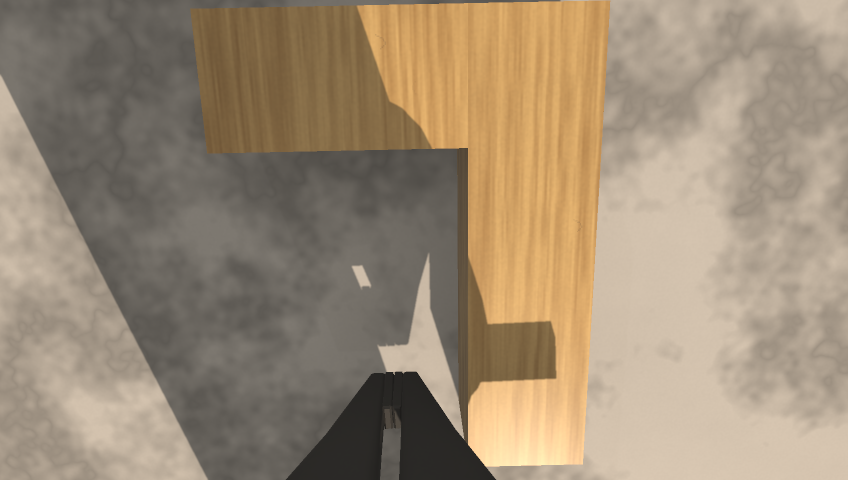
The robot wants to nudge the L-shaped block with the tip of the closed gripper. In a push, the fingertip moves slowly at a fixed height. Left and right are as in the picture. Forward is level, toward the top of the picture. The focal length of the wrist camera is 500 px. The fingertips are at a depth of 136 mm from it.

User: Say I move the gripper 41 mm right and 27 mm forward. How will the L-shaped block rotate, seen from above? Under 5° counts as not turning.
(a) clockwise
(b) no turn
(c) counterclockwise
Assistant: c

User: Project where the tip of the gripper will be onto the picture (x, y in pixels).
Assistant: (552, 287)

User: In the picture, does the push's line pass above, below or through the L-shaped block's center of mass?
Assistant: Below it
